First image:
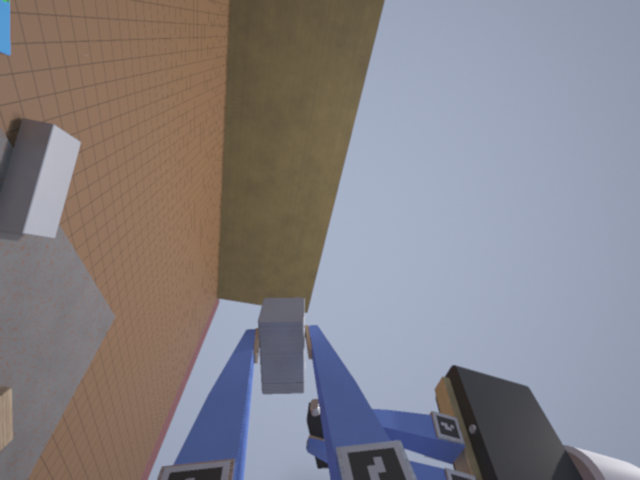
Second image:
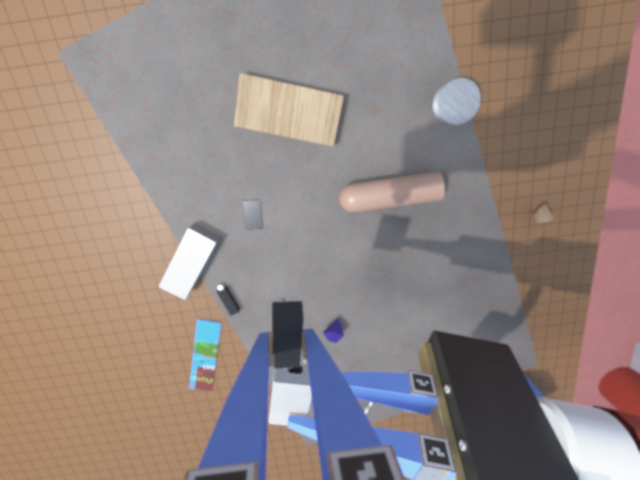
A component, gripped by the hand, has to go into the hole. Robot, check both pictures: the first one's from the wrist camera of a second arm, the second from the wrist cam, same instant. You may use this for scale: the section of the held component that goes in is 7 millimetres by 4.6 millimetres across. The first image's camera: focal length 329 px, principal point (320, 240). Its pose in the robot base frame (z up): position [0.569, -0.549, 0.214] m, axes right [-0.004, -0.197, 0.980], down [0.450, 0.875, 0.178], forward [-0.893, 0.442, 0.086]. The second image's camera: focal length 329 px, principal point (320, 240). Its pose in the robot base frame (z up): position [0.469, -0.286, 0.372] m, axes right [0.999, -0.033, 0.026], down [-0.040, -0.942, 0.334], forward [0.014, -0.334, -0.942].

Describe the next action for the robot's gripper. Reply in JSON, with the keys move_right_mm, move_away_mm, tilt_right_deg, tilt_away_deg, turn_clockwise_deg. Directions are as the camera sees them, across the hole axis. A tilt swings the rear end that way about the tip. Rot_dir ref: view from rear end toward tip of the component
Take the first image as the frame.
{"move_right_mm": -14.9, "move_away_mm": -5.0, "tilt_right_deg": -10, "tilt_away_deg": -3, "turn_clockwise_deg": 8}

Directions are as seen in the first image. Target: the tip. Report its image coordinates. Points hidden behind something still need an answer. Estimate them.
(314, 403)

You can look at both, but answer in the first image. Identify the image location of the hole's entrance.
(284, 377)

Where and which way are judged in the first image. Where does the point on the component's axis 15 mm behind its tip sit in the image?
(319, 424)

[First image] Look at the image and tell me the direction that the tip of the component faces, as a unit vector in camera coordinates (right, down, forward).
[-0.16, -0.92, -0.36]

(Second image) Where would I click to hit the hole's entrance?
(295, 369)

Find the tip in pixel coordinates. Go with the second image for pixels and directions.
(286, 364)

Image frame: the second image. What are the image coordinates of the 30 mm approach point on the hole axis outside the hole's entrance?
(301, 330)

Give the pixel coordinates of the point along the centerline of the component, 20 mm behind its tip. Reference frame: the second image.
(287, 340)

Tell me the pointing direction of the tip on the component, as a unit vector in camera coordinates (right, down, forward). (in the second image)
[-0.08, 0.76, 0.64]

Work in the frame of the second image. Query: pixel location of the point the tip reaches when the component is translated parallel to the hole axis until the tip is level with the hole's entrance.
(282, 391)

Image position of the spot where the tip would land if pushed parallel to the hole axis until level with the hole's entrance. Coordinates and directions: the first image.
(314, 369)

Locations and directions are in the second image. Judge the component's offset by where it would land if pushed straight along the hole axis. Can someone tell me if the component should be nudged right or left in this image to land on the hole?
It should be nudged right.
